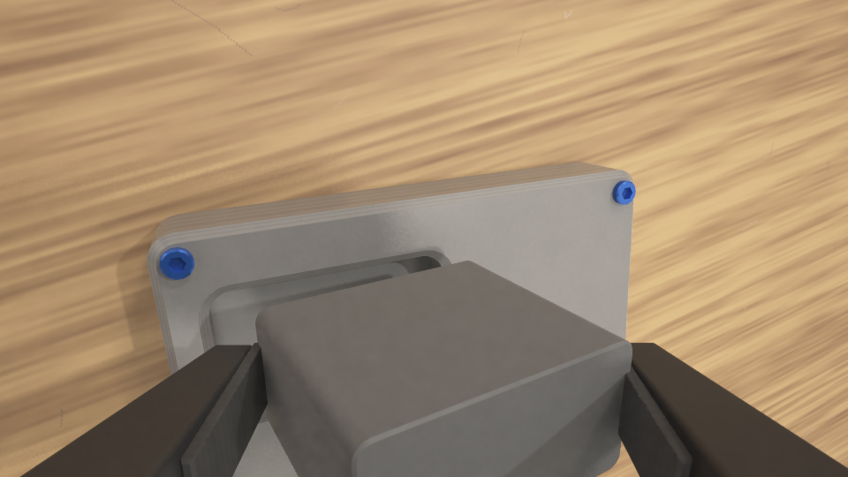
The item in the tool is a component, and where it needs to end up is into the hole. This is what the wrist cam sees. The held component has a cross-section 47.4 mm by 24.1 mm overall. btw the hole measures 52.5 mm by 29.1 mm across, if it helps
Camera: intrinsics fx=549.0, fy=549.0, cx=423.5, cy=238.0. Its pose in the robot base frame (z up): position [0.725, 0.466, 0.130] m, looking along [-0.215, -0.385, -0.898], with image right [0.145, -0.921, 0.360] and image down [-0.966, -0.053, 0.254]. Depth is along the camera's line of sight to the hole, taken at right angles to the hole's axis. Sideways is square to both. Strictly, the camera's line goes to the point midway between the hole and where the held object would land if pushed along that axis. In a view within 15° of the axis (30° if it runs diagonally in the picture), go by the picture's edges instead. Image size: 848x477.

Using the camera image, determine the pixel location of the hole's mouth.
(340, 336)
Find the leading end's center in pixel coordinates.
(378, 336)
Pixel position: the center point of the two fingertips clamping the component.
(433, 369)
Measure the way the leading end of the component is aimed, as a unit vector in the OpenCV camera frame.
[-0.52, -0.27, 0.81]
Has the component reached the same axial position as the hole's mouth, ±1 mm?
no
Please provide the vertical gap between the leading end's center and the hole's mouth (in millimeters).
14.2
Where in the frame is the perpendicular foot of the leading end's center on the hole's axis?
(356, 365)
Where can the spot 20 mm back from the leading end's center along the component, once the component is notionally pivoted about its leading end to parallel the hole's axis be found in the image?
(412, 385)
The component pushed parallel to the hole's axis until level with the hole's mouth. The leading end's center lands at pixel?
(360, 309)
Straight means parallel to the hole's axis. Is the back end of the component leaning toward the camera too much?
No
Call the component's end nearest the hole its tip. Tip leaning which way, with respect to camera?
Toward the camera.
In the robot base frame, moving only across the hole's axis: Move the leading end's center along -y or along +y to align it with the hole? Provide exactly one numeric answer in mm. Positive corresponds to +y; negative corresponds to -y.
3.8
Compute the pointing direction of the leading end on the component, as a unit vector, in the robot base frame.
[0.01, 0.18, -0.98]
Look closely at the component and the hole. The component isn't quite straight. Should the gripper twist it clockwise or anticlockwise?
anticlockwise
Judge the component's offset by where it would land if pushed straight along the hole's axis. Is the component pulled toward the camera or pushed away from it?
pulled
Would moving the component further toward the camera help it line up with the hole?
No
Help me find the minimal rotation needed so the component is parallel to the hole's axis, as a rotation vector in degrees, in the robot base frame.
[-10, 0, 0]
